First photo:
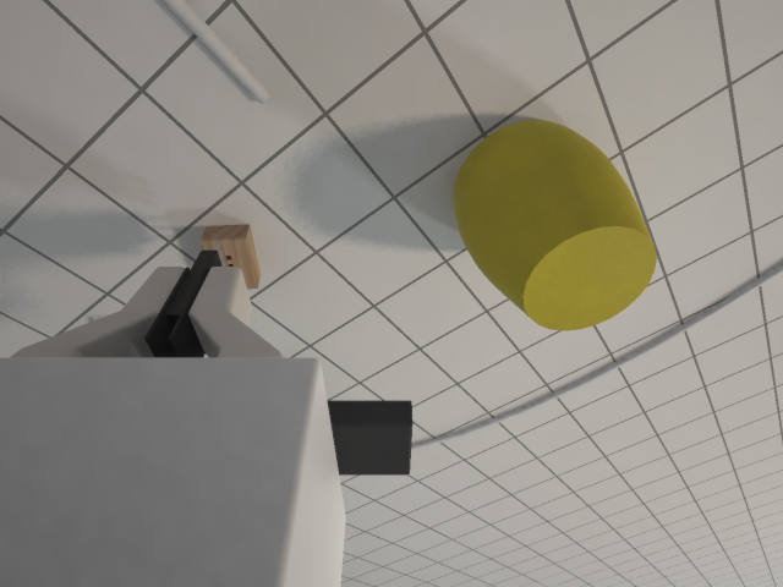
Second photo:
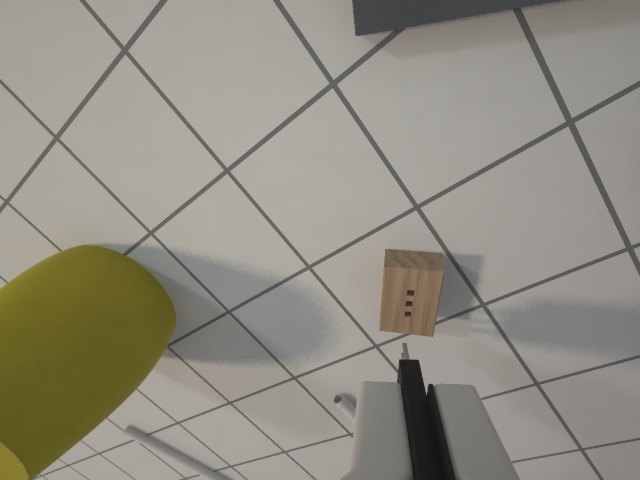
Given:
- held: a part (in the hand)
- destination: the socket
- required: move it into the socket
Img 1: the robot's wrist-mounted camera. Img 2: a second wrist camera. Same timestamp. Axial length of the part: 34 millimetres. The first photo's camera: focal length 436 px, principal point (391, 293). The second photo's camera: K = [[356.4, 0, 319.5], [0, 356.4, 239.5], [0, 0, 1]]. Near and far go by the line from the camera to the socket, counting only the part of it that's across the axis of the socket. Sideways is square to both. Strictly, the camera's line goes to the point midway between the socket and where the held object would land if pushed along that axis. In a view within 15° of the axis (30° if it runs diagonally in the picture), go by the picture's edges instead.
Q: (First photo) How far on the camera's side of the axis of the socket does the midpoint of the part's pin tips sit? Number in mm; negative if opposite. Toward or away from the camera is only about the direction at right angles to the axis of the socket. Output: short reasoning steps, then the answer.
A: The first photo: tip at (221, 252), socket at (230, 266)
The second photo: tip at (403, 354), socket at (409, 304)
Let g be the gap along the axis, d the offset away from the first photo's camera, and s the offset to the right in the first photo
s ≈ -3.8 mm
In the first photo it looks -3.5 mm out along the axis: 0.62 g + 0.79 d + 0.02 s = -3.5
In the second photo it looks 12.6 mm out along the axis: 0.63 g - 0.66 d - 0.41 s = 12.6
Solving: g = 7.1 mm, d = -9.9 mm
=> 9.9
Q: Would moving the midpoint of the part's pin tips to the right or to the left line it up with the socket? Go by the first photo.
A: Right
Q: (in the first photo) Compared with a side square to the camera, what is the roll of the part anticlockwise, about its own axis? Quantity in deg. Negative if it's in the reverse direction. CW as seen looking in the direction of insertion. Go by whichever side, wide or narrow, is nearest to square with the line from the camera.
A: 34
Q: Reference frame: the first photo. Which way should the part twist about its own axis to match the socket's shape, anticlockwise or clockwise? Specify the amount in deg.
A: Clockwise, 1°
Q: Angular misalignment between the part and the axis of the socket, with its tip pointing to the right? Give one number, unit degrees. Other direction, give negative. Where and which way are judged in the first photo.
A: 6
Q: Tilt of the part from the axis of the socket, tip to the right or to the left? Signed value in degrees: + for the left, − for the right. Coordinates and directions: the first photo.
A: -6
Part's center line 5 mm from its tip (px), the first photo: (216, 261)
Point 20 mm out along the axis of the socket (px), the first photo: (219, 305)
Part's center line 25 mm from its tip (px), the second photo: (419, 452)
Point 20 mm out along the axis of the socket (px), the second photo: (411, 365)
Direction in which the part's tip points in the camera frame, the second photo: [0.07, -0.49, 0.87]
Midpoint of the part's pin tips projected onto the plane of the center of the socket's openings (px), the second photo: (403, 334)
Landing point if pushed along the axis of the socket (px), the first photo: (225, 239)
